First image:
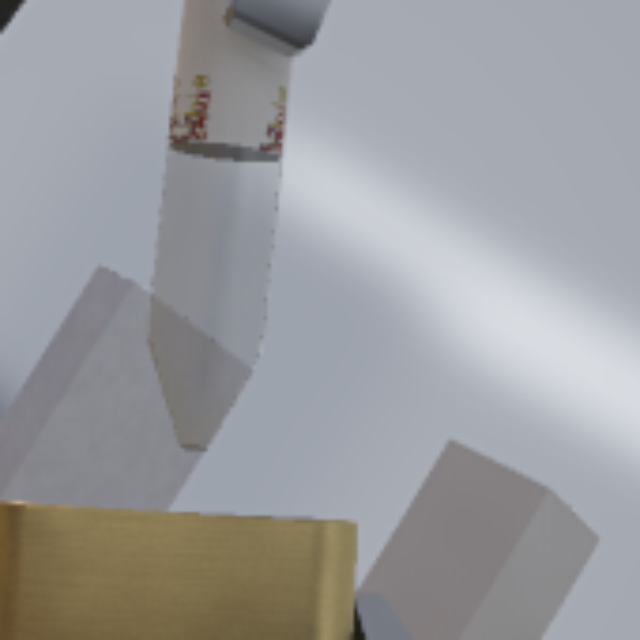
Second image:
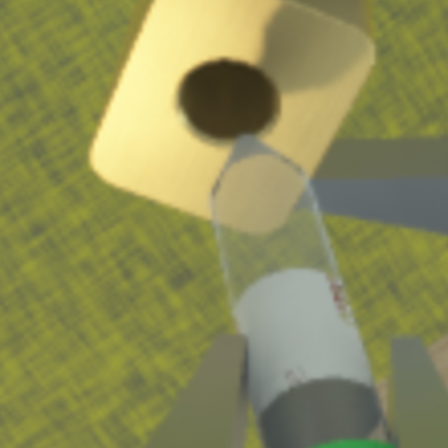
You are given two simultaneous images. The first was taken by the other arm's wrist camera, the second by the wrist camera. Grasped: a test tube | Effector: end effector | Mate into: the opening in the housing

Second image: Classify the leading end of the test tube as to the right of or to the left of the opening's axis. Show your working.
Tip at x=246, y=144, opening at x=227, y=104
Gap along the axis ≈ 11.3 mm
Pushed straight in, it lands at x=250, y=113
Its miss has a component of 24.3 px to the right
Scale that way ≈ 4.69 px/mm
Offset = 24.3 / 4.69 = 5.2 mm
Answer: right
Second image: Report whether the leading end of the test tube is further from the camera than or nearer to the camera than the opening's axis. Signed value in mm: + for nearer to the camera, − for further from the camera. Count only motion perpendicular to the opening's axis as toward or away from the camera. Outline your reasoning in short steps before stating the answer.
The second image: tip at x=246, y=144, opening at x=227, y=104
The first image: tip at x=193, y=448, opening at x=194, y=515
Let g be the gap along the axis, d the offset away from the second image's camera, and s the offset to the right in the second image
s ≈ 5.2 mm
In the second image it looks 7.5 mm out along the axis: 0.55 g + 0.84 d - 0.02 s = 7.5
In the first image it looks 11.4 mm out along the axis: 1.0 g + 0.02 s = 11.4
Solving: g = 11.3 mm, d = 1.7 mm
Answer: -1.7
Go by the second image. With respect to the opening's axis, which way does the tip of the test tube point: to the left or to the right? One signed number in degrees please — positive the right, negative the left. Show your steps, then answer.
Tip at x=246, y=144
50 mm back along its center line: x=290, y=309
If it were straight, that would be at x=228, y=309
The difference has a component of 61.6 px to the right
At about 5.8 px/mm, that's 61.6 / 5.8 = 10.6 mm
Its rear end leans asin(10.6 / 50) = 12° that way, so its tip points to the left
Answer: -12
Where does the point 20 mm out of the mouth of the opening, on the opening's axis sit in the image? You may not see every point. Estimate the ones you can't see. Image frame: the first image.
x=200, y=402
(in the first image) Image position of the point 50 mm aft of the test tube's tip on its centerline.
x=224, y=157
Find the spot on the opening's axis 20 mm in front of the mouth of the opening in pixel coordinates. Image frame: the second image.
x=219, y=159
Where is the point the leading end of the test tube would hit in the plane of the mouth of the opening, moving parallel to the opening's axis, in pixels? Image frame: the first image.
x=189, y=514
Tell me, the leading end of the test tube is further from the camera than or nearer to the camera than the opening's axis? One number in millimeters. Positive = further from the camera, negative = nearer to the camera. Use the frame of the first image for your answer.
-5.4
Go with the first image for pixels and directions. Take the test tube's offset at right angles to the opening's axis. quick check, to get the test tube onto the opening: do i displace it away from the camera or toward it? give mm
away from the camera, 5.4 mm
